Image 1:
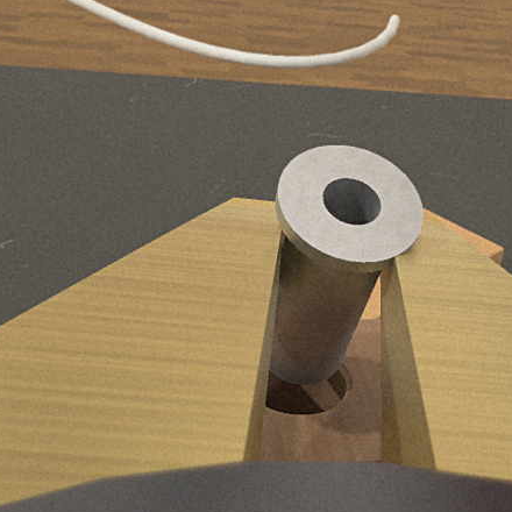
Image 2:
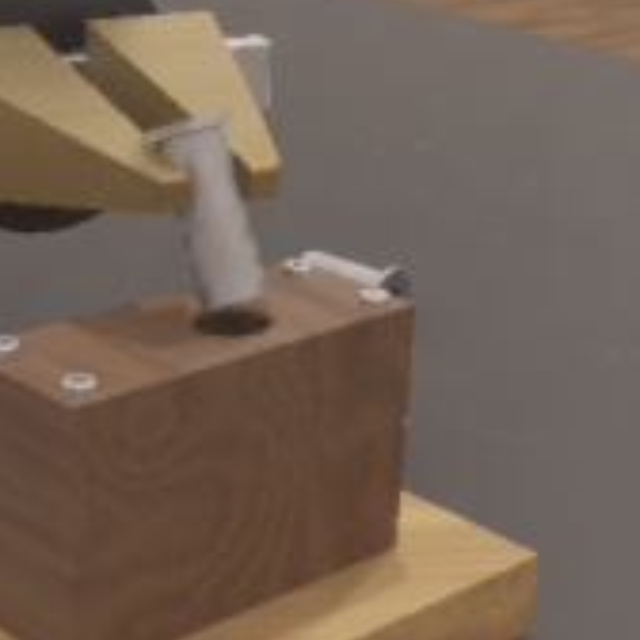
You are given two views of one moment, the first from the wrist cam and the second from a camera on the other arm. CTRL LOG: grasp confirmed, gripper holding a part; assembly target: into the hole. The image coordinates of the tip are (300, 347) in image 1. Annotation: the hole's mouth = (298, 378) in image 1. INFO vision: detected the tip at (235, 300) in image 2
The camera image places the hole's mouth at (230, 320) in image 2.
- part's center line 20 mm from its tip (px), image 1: (329, 265)
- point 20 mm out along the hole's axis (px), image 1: (309, 258)
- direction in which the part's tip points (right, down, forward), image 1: [-0.26, 0.49, 0.83]
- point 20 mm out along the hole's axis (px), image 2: (232, 213)
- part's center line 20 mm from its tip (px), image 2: (204, 190)
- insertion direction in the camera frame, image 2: [-0.04, 0.88, 0.48]
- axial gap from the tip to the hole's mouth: 0.4 cm
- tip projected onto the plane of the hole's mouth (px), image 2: (234, 323)
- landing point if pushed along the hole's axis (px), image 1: (298, 371)

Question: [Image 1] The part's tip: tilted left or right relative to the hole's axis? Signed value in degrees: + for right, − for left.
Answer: -7

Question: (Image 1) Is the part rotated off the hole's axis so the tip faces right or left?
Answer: left

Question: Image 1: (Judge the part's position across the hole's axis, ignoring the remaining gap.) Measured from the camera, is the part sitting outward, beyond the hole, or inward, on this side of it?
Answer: Outward

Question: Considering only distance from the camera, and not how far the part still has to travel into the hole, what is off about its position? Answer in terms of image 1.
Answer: It is too far from the camera

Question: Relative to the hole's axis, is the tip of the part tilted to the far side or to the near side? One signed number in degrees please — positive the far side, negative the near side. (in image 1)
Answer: 22

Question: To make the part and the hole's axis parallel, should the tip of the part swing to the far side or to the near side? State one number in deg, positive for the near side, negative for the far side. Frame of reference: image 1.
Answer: 22

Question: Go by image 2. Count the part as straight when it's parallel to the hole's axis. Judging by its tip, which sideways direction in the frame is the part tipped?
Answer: Right

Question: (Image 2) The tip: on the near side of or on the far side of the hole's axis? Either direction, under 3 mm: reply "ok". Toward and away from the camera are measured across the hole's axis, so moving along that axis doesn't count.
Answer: ok

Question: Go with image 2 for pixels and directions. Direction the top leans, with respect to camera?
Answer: Away from the camera.
